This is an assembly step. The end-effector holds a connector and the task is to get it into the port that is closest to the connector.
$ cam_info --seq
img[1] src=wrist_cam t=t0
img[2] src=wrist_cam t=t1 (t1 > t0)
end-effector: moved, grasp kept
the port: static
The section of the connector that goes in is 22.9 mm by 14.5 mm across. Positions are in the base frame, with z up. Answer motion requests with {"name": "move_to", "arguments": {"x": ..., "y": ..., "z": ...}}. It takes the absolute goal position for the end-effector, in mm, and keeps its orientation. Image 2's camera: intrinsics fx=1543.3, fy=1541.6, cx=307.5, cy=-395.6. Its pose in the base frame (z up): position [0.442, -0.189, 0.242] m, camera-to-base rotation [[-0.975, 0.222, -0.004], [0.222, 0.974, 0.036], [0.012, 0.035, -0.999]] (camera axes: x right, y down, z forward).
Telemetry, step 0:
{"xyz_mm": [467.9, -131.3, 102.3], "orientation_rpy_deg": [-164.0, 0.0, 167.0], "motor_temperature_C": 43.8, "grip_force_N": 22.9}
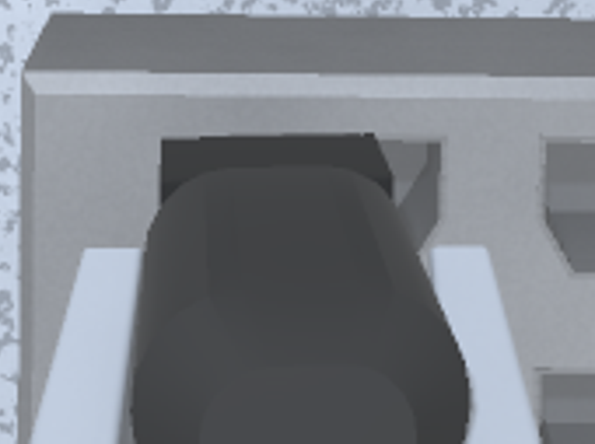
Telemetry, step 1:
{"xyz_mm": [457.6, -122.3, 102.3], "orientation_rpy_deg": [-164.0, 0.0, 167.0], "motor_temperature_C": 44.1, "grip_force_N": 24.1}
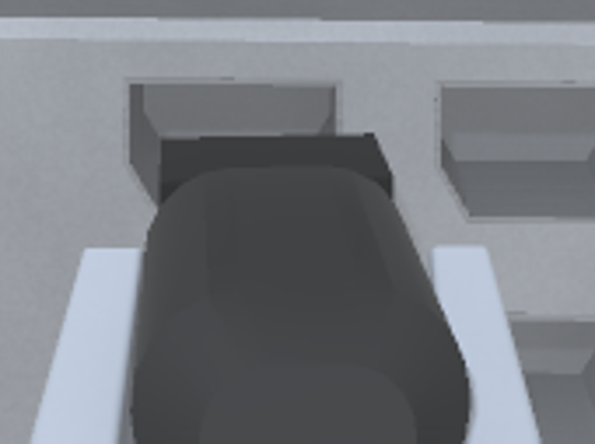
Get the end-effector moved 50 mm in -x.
{"name": "move_to", "arguments": {"x": 407.6, "y": -122.3, "z": 102.3}}

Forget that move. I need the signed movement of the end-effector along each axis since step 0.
[-10.3, 9.0, 0.0]

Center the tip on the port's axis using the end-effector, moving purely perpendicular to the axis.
{"name": "move_to", "arguments": {"x": 461.3, "y": -125.0, "z": 102.3}}
